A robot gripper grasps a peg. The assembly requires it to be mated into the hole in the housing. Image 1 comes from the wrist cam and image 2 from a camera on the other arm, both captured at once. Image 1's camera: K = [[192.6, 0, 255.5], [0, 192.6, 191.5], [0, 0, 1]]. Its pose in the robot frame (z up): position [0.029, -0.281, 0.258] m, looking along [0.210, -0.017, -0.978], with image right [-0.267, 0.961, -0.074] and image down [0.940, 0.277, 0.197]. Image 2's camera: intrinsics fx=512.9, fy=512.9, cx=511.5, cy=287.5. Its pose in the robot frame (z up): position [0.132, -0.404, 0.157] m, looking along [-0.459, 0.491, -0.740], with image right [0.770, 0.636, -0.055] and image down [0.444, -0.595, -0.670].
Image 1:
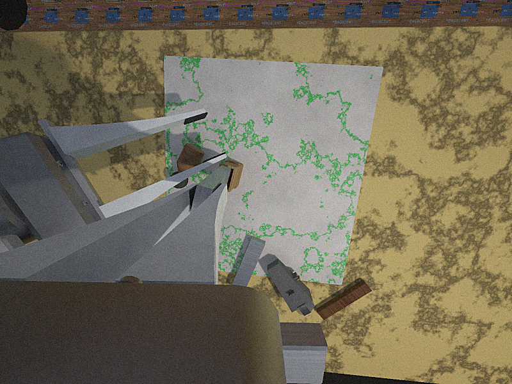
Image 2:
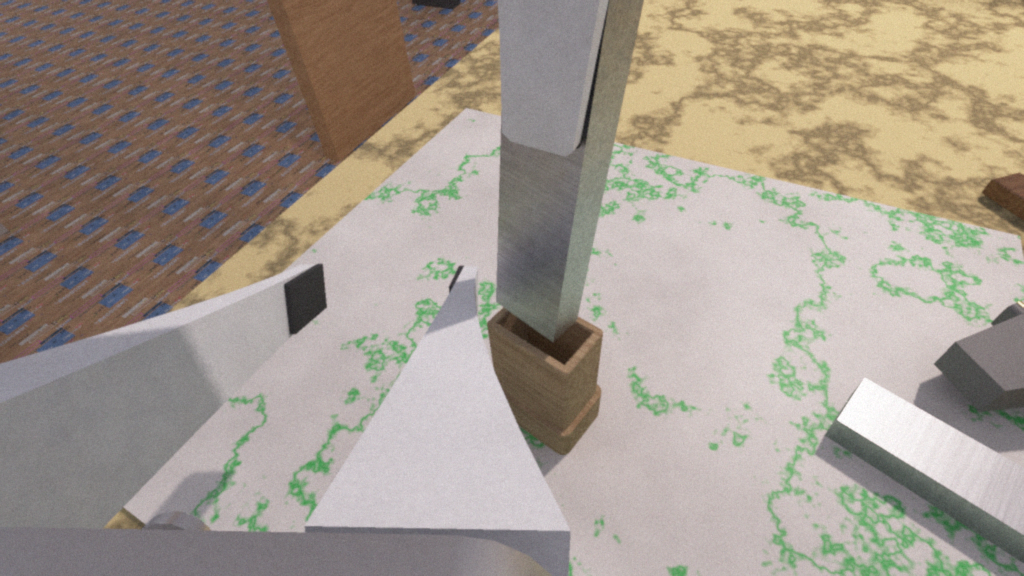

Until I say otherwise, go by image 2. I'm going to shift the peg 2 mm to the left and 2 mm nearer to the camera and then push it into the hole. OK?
No. That move goes the wrong way. Tilt the peg's back end 6° to the left, pivoting on its tip. Turn it 2° anticlockwise, as seen from its back end. Move the peg 2 mm to the right and 2 mm nearer to the camera. Then slide it straight in.
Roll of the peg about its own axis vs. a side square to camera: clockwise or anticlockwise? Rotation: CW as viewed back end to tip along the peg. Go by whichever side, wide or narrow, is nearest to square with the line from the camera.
clockwise
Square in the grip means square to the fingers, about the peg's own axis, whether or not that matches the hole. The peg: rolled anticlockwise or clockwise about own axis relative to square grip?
clockwise
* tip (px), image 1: (224, 176)
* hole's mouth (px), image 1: (225, 177)
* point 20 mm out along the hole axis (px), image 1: (220, 180)
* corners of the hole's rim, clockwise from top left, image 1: (221, 165), (233, 169), (228, 189), (216, 186)
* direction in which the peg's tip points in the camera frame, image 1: [0.01, -0.28, 0.96]
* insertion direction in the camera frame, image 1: [0.07, -0.20, 0.98]
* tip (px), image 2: (536, 310)
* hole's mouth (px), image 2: (544, 327)
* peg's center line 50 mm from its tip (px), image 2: (552, 172)
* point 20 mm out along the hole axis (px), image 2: (543, 283)
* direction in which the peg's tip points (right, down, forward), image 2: [-0.04, 0.69, 0.73]
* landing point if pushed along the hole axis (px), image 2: (536, 323)
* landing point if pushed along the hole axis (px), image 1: (225, 175)
